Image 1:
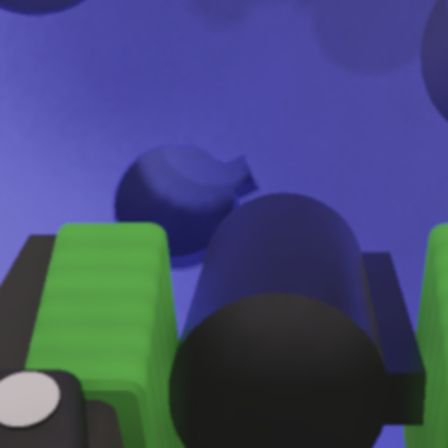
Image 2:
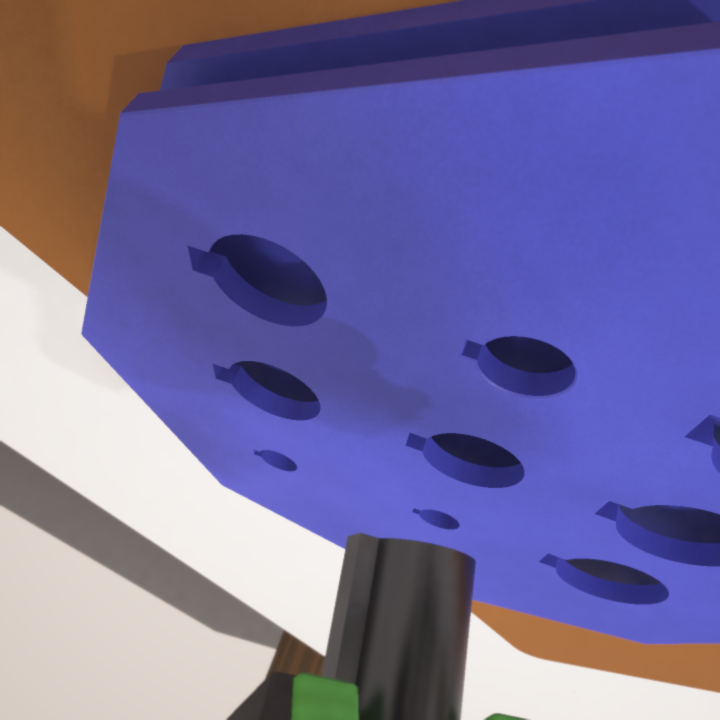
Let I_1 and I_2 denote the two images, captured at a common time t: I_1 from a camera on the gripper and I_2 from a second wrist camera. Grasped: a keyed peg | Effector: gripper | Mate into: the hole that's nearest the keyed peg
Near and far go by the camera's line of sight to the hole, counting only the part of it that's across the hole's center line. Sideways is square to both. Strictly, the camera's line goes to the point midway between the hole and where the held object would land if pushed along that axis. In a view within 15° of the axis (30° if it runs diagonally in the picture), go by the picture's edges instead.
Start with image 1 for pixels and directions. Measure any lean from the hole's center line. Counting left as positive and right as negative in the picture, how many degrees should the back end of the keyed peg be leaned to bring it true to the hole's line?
-9.7°
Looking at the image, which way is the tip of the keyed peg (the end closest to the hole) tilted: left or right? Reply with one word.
right
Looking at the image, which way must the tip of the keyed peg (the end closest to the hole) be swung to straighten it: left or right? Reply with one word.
left
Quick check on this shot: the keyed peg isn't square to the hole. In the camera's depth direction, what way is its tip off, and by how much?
Away from the camera, 5.8°
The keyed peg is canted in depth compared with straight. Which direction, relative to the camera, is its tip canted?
Away from the camera
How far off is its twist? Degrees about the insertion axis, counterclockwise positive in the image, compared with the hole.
-23.7
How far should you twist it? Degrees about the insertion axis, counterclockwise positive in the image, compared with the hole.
+23.7
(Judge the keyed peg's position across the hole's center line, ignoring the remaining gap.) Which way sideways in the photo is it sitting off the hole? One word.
right
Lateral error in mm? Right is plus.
9 mm
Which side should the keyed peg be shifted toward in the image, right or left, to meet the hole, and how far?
Left, 9 mm
